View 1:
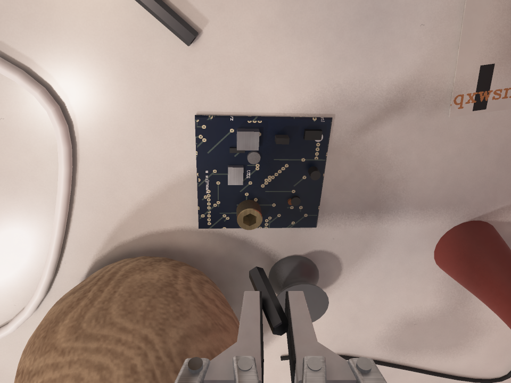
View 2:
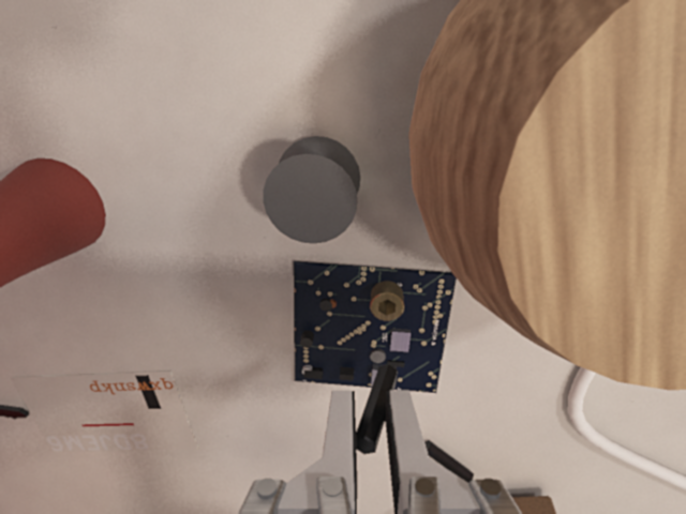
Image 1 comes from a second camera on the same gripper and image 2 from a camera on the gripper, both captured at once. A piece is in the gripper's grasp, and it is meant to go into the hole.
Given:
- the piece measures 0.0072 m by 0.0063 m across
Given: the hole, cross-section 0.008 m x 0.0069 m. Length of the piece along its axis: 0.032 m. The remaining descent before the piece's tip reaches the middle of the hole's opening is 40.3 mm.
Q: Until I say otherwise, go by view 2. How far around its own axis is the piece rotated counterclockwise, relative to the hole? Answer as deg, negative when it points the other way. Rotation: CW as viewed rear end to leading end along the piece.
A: 2
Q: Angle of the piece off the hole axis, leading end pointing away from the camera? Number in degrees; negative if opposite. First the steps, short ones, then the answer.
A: Leading end at (388, 371)
30 mm back along its center line: (366, 440)
If it were straight, that would be at (388, 444)
The difference has a component of 1.6 px toward the camera
At about 2.56 px/mm, that's 1.6 / 2.56 = 0.6 mm
Its rear end leans asin(0.6 / 30) = 1° that way, so its leading end points away from the camera
Answer: 1
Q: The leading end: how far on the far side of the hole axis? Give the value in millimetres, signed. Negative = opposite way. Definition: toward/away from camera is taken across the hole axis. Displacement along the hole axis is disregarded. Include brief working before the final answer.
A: View 2: leading end at (388, 371), hole at (387, 307)
View 1: leading end at (255, 272), hole at (249, 219)
Let g be the gap along the axis, d the offset away from view 2's camera, and s the offset to the right in view 2
s ≈ 0.2 mm
In view 2 it looks 21.3 mm out along the axis: 0.55 g + 0.83 d = 21.3
In view 1 it looks 22.9 mm out along the axis: 0.54 g - 0.84 d - 0.05 s = 22.9
Solving: g = 40.5 mm, d = -1.2 mm
Answer: -1.2
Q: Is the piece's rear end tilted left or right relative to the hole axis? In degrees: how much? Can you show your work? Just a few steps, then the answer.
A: Leading end at (388, 371)
30 mm back along its center line: (366, 440)
If it were straight, that would be at (388, 444)
The difference has a component of 22.7 px left
At about 3.62 px/mm, that's 22.7 / 3.62 = 6.3 mm
Its rear end leans asin(6.3 / 30) = 12° that way, so its leading end points right
Answer: left, 12°
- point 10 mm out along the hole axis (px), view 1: (251, 230)
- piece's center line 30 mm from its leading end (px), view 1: (279, 325)
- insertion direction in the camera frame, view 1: [-0.08, -0.47, 0.88]
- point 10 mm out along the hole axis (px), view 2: (387, 321)
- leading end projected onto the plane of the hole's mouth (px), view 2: (387, 305)
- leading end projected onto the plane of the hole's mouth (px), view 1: (249, 221)
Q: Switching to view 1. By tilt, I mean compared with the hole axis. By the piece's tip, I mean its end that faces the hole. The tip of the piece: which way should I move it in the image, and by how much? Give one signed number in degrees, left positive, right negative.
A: -12°
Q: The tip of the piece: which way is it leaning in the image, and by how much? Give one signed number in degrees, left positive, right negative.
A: 12°
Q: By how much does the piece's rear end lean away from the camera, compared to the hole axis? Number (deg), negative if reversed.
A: 2
